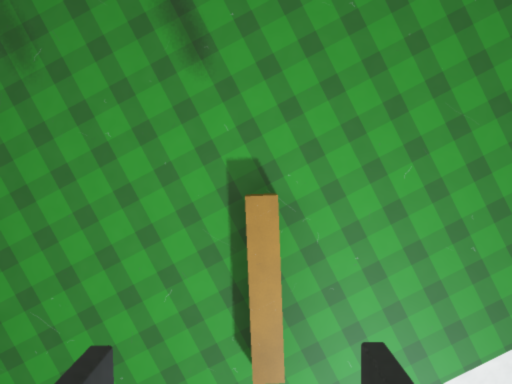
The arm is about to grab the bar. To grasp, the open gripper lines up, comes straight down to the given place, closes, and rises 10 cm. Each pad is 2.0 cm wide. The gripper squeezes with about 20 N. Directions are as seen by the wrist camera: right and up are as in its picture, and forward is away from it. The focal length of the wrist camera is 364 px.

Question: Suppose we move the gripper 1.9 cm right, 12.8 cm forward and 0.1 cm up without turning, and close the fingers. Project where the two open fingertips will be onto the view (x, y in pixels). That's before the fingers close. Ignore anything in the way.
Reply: (200, 290) and (337, 288)

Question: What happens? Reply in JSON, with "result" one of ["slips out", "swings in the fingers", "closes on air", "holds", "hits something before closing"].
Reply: {"result": "holds"}

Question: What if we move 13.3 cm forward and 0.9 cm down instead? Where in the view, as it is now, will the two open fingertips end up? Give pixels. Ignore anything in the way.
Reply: (178, 301) and (313, 299)

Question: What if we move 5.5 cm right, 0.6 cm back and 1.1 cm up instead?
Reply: (237, 352) and (494, 349)

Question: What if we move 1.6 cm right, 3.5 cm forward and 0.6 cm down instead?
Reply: (169, 349) and (372, 346)

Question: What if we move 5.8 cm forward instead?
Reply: (151, 323) and (332, 320)
